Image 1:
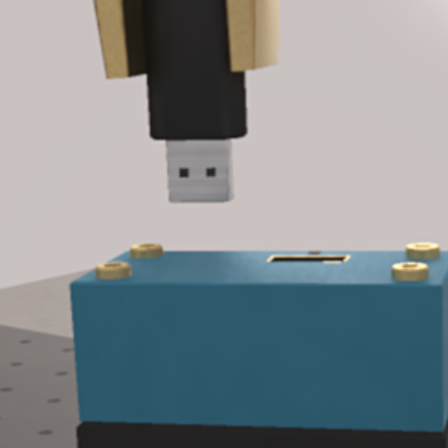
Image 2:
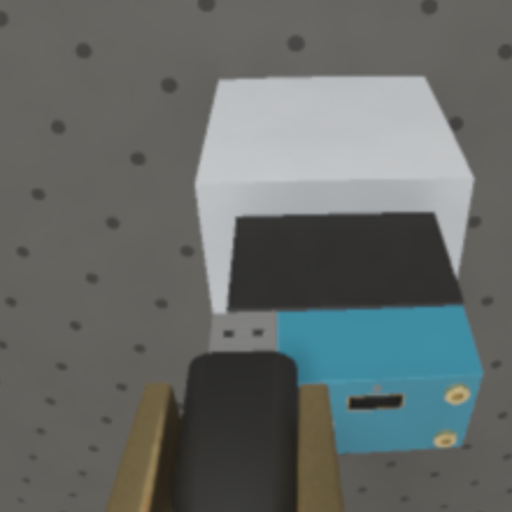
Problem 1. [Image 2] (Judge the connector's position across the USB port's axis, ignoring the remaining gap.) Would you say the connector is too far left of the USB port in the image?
Yes
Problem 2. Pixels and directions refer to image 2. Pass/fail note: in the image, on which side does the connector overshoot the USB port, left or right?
Left
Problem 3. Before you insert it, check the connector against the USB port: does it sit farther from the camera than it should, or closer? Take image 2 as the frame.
Closer
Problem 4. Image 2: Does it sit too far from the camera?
No.
